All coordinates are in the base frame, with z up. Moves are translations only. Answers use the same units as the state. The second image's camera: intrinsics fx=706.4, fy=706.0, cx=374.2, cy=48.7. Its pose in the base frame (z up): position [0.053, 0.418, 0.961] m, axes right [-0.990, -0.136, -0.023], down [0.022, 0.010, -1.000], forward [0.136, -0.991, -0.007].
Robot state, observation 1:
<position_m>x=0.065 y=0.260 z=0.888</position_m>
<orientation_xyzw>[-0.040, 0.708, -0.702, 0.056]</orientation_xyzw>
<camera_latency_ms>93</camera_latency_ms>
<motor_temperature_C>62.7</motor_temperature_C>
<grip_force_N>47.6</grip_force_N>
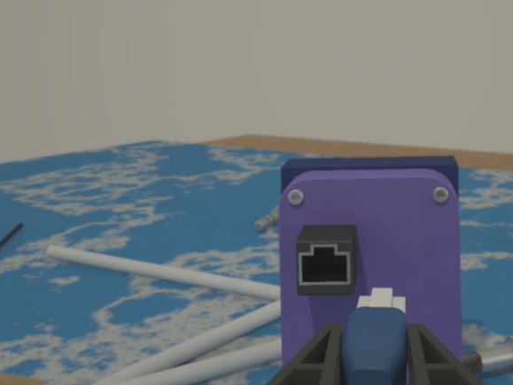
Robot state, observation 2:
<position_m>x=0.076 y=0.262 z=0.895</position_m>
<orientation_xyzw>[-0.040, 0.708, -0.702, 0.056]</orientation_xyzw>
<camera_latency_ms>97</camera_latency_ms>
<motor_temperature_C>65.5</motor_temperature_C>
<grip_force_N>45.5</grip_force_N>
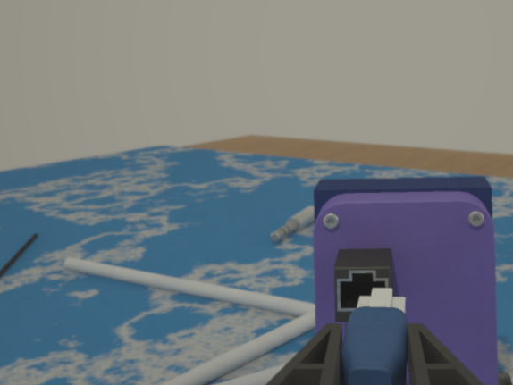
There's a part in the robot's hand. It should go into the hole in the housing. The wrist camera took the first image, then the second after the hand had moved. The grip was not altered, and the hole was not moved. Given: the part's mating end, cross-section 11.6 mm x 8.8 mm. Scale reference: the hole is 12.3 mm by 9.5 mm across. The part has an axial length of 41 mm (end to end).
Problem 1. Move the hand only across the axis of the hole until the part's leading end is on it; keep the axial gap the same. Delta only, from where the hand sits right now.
x=0.005 y=0.001 z=0.000

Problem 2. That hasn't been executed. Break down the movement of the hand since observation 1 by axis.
x=0.011 y=0.002 z=0.007
